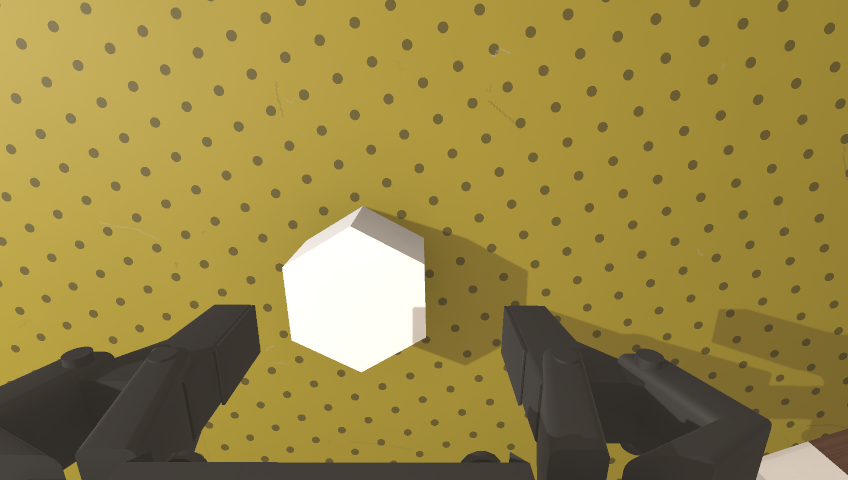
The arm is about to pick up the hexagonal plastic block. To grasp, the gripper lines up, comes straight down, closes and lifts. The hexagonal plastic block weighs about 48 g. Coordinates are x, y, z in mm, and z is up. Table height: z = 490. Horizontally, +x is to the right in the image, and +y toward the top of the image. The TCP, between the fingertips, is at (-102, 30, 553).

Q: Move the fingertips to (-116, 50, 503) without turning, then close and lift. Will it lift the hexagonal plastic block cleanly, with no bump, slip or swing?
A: No

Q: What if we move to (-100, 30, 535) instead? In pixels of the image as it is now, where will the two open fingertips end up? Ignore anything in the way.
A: (289, 297) and (498, 298)

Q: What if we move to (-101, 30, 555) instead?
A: (257, 332) and (506, 333)
